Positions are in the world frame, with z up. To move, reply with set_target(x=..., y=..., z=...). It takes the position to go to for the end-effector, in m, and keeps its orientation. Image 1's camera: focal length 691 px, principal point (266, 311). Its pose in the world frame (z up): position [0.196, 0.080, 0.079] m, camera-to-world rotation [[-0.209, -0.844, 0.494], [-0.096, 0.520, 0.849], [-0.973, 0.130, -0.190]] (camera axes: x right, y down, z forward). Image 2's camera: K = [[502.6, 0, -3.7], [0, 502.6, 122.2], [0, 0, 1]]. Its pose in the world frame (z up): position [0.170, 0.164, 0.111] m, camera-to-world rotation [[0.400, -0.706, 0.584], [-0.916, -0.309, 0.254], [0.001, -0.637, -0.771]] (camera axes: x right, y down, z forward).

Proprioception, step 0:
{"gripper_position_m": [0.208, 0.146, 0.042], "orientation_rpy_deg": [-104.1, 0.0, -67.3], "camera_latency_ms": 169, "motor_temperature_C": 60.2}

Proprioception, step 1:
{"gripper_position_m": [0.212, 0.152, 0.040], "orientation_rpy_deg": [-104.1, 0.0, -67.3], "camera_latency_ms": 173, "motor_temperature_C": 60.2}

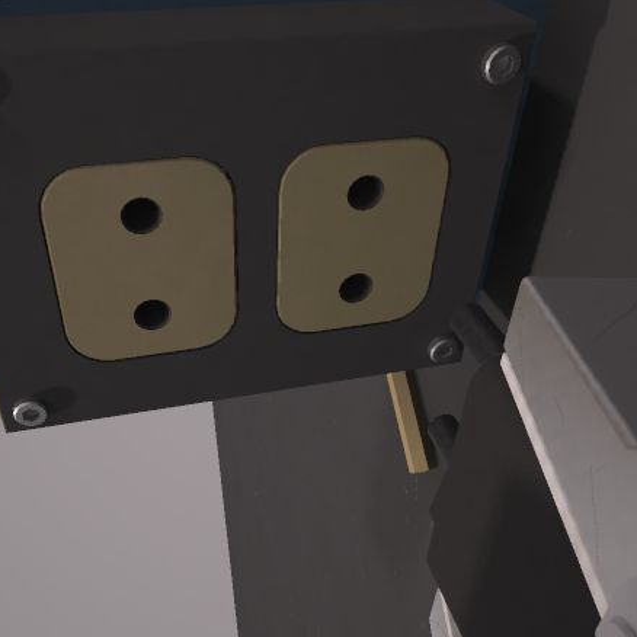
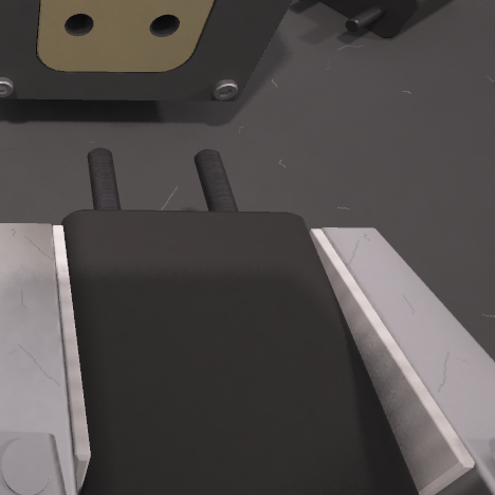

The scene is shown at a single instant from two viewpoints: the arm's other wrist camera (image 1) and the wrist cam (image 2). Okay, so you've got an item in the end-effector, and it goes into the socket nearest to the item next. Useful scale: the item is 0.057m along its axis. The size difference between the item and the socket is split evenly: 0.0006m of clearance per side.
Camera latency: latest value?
173 ms
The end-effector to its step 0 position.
set_target(x=0.208, y=0.146, z=0.042)
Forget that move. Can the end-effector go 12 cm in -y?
set_target(x=0.212, y=0.032, z=0.040)
